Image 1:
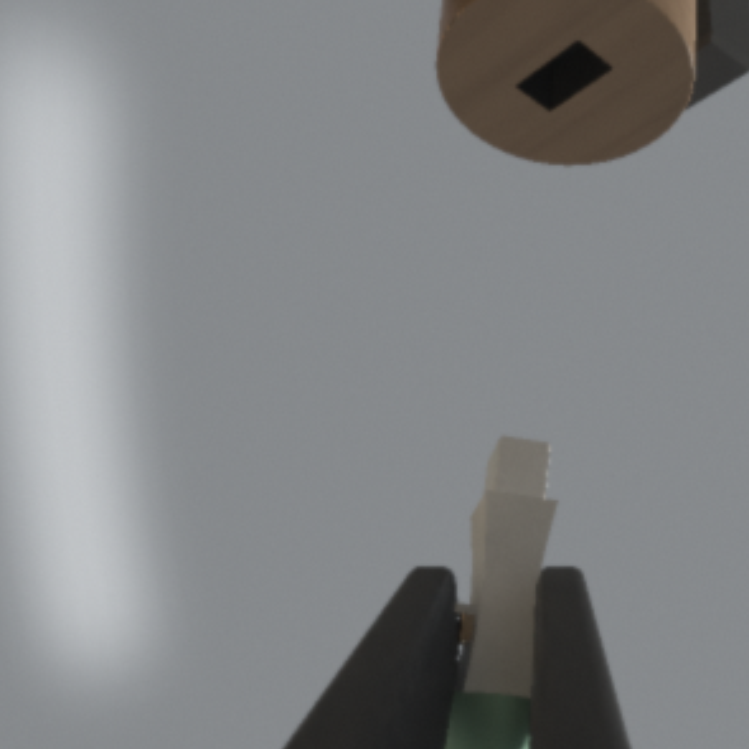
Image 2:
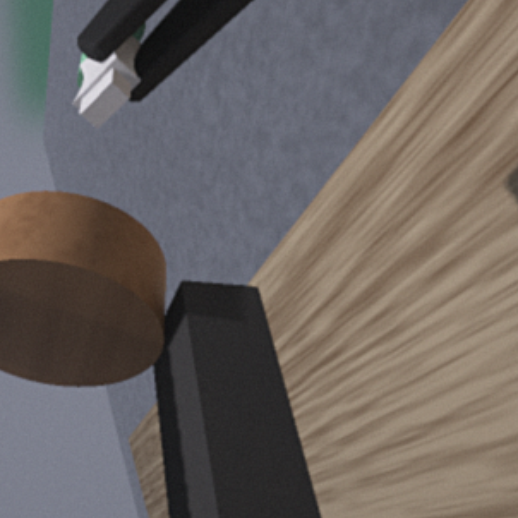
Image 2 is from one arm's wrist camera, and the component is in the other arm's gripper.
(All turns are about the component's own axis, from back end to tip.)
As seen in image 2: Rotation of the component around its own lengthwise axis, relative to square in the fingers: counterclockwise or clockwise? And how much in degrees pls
11 degrees counterclockwise
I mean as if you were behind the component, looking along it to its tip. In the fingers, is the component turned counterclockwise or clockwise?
clockwise
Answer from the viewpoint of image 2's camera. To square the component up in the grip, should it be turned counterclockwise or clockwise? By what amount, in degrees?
11 degrees clockwise
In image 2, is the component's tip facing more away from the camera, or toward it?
toward
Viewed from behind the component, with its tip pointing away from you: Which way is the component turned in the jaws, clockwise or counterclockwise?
clockwise
